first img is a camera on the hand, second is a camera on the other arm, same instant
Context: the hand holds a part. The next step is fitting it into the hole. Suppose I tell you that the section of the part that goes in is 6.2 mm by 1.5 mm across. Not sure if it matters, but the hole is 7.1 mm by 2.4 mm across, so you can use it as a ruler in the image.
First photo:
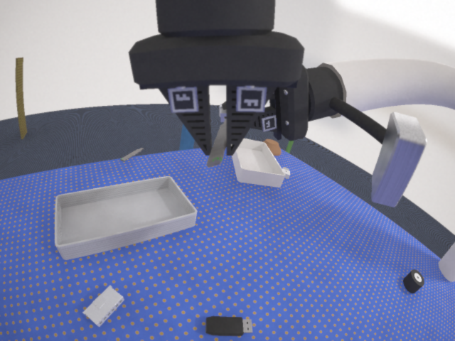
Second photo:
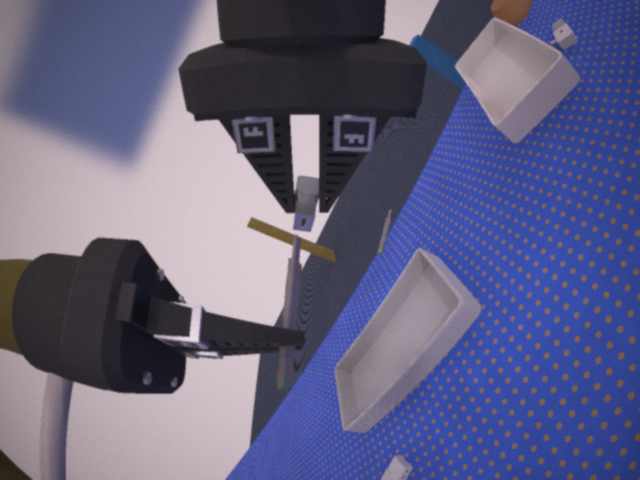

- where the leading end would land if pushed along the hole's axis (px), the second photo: (299, 222)
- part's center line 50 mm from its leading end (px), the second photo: (287, 344)
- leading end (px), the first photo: (228, 119)
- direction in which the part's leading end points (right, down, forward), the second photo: [0.06, -0.92, 0.39]
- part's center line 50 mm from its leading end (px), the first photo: (218, 147)
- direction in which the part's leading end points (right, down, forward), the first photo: [0.13, -0.62, 0.77]
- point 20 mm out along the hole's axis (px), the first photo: (228, 126)
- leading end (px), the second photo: (297, 237)
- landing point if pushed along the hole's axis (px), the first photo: (228, 115)
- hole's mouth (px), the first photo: (227, 117)

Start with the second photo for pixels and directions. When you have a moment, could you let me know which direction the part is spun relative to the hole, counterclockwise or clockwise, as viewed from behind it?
Counterclockwise

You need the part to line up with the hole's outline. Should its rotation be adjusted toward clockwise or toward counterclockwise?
It should be adjusted toward clockwise.

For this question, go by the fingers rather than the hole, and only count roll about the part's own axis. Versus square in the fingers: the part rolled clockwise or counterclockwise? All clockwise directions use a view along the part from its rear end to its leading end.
counterclockwise

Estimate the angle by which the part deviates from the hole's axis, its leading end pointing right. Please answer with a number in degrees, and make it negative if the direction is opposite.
0
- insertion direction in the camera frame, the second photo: [0.05, -0.85, 0.52]

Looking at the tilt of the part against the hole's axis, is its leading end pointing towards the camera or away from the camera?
towards
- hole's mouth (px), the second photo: (303, 223)

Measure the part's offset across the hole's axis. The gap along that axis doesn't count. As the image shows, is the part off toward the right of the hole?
No

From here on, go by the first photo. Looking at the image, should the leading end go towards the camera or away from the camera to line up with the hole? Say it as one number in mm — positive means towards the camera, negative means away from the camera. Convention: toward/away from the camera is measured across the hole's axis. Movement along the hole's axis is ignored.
-2.1

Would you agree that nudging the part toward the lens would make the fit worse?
Yes
